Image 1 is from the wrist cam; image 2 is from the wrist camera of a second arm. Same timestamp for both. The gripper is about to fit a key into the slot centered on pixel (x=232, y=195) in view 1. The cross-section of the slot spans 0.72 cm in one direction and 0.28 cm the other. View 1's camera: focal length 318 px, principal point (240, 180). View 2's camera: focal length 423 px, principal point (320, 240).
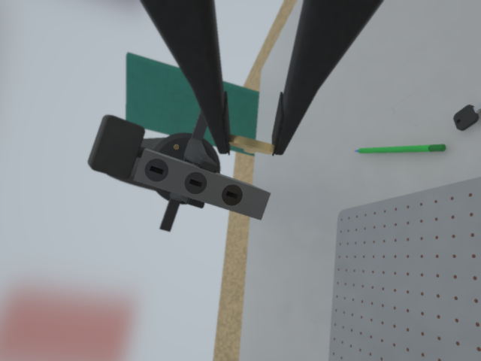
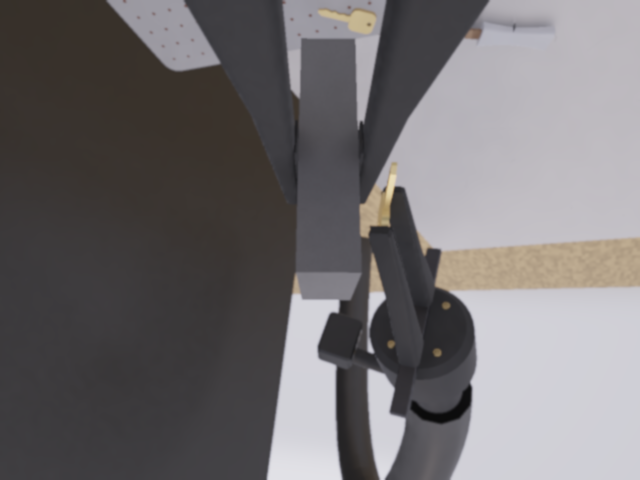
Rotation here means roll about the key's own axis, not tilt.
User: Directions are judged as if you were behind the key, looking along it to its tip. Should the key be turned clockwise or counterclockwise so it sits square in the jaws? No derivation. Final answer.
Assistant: Counterclockwise
